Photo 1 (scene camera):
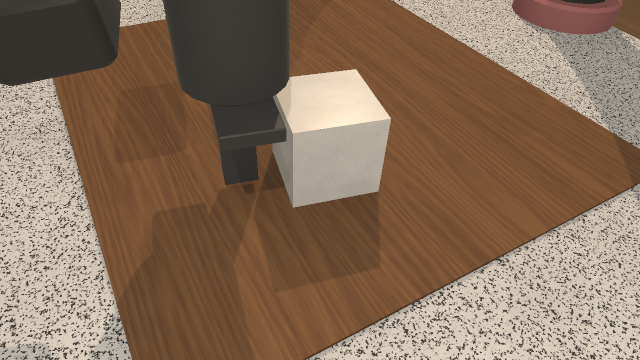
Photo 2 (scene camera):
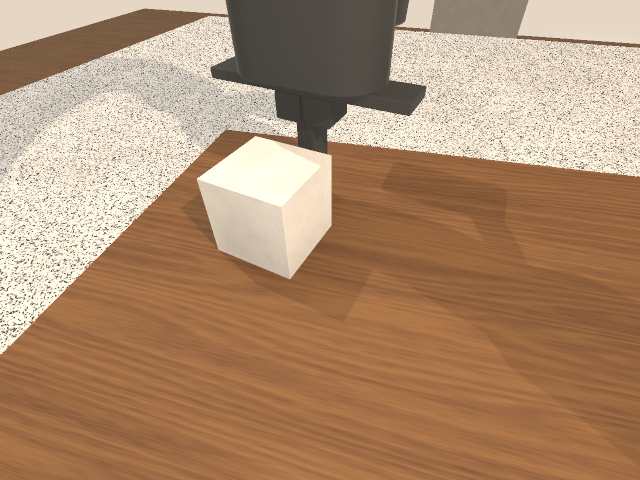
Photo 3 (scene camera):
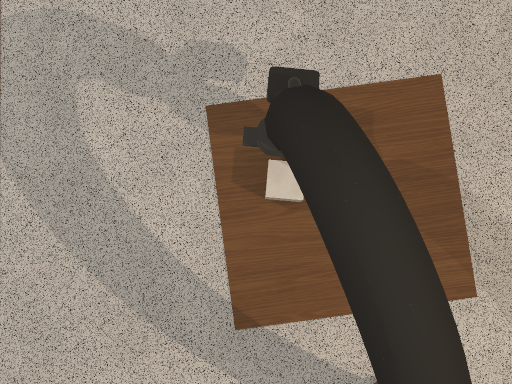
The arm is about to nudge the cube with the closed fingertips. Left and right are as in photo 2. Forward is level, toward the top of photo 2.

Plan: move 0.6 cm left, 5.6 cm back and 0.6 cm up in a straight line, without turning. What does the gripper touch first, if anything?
The cube
